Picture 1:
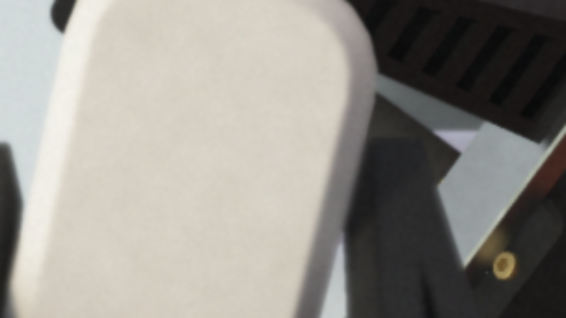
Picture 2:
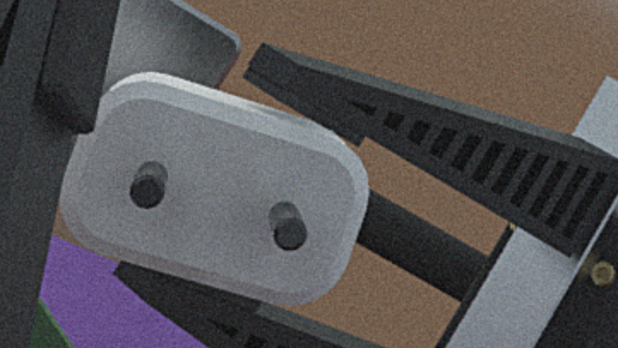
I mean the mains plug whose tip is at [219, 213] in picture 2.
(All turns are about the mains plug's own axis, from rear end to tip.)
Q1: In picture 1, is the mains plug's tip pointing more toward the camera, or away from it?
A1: away
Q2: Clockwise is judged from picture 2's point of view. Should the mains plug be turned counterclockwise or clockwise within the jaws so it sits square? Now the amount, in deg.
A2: clockwise, 13°
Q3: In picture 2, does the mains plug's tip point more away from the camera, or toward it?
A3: toward
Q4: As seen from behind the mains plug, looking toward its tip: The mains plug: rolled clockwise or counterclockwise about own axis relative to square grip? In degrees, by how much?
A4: clockwise, 13°
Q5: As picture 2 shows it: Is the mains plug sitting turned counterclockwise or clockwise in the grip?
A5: counterclockwise
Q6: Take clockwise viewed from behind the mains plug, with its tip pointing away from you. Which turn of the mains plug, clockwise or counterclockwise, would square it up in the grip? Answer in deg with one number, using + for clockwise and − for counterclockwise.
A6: -13
